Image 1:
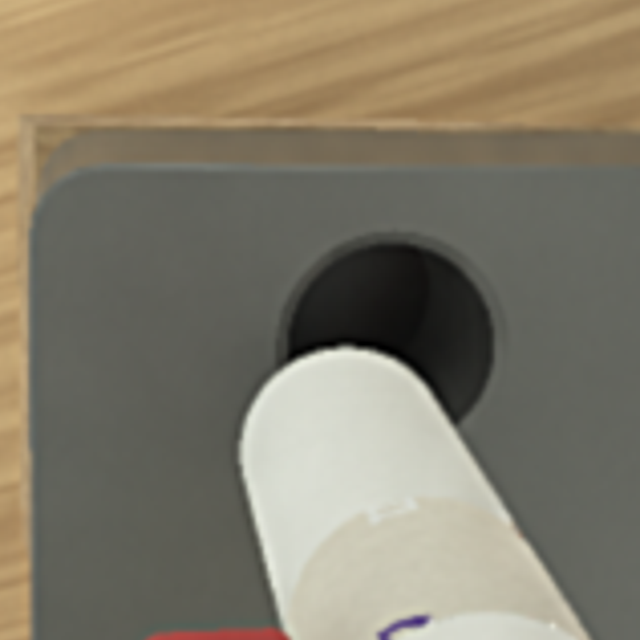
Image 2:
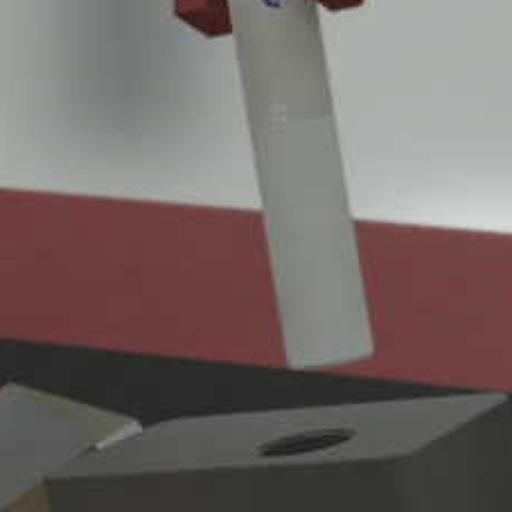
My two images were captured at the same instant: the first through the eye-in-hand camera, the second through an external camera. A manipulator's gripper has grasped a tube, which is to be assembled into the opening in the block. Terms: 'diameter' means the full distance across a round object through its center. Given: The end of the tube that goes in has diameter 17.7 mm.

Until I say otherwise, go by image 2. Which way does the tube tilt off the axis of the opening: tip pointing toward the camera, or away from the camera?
Toward

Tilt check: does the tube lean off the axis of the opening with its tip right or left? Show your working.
Tip at x=331, y=362
50 mm back along its center line: x=291, y=120
If it were straight, that would be at x=285, y=121
The difference has a component of 6.8 px right
At about 4.95 px/mm, that's 6.8 / 4.95 = 1.4 mm
Its rear end leans asin(1.4 / 50) = 2° that way, so its tip points left
=> Left

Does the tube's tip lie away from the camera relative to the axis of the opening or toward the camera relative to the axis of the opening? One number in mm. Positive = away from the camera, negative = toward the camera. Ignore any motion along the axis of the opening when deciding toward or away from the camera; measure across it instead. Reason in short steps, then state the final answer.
Tip at x=331, y=362, opening at x=304, y=442
Gap along the axis ≈ 14.8 mm
Pushed straight in, it lands at x=344, y=432
Its miss has a component of 2.0 px away from the camera
Scale that way ≈ 0.94 px/mm
Offset = 2.0 / 0.94 = 2.1 mm
=> +2.1
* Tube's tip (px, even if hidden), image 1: x=343, y=448
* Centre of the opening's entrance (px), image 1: x=392, y=349
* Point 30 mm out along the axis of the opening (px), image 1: x=439, y=404
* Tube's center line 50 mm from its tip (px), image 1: x=421, y=629
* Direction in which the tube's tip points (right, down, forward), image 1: [-0.08, -0.22, 0.97]
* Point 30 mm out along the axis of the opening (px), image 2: x=276, y=299
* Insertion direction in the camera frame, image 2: [0.18, 0.97, 0.13]
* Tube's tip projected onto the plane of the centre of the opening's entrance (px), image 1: x=326, y=418

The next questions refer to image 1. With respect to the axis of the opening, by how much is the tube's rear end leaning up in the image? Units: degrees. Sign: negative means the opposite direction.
-3

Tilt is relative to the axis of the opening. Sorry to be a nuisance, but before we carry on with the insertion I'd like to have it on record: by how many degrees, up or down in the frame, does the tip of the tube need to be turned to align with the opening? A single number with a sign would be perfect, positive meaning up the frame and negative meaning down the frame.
-3°
